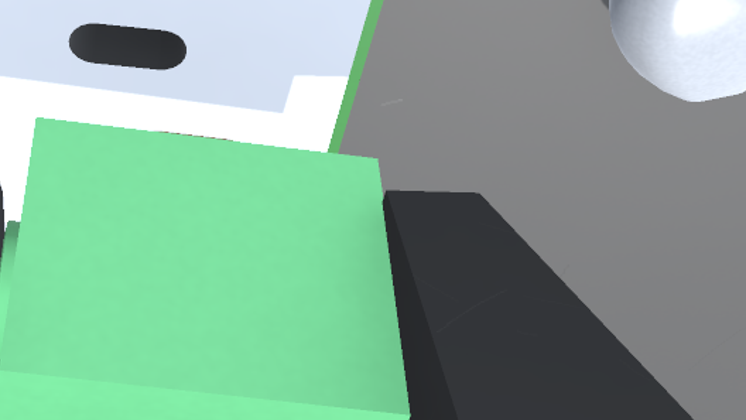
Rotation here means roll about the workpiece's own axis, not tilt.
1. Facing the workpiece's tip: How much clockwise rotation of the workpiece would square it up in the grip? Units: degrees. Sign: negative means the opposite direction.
+8
